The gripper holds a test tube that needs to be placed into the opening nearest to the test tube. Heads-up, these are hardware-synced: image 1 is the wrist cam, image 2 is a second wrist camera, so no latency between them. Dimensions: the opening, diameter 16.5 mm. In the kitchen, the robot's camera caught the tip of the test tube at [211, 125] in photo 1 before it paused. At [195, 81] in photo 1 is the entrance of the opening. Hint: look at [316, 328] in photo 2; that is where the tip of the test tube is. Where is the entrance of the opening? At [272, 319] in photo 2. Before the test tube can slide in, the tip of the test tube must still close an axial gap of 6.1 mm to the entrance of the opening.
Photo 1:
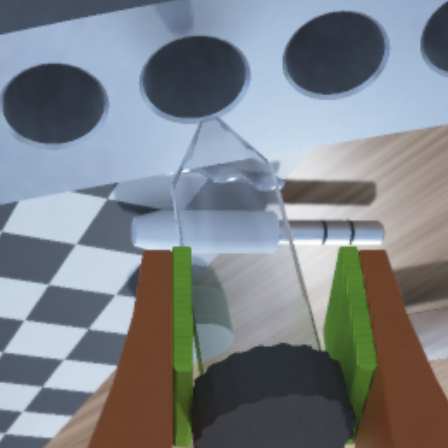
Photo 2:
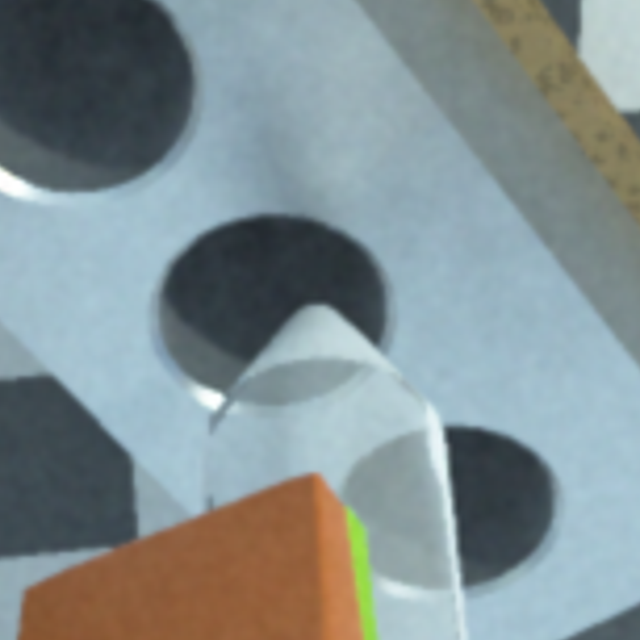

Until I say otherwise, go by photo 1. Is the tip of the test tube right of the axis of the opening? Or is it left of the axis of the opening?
Right

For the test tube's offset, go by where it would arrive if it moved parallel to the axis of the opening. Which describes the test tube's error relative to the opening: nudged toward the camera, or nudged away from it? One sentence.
It's nudged away from the camera.

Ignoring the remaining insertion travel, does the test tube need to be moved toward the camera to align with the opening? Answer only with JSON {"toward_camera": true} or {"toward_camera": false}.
{"toward_camera": true}
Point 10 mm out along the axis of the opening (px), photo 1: [203, 121]
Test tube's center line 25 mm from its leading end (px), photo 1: [235, 241]
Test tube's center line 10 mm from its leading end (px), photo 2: [320, 418]
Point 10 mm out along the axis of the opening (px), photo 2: [273, 404]
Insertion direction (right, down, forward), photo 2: [0.05, -0.66, 0.75]
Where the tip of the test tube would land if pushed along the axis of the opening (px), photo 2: [313, 278]
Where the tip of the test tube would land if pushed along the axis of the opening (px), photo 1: [205, 101]
